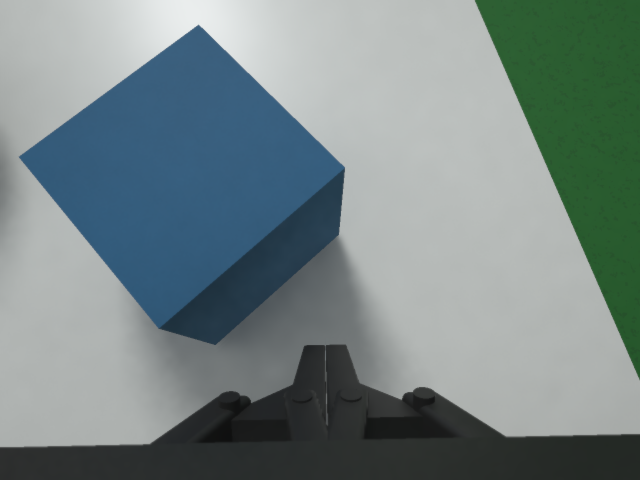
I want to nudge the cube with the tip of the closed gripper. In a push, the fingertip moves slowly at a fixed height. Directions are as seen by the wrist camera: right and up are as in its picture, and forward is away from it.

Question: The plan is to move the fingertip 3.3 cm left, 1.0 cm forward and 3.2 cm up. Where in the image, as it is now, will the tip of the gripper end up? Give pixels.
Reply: [214, 251]

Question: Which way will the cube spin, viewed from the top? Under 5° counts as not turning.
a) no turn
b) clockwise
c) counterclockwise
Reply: b

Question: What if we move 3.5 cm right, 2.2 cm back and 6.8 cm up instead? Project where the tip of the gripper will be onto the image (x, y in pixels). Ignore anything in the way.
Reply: [478, 96]
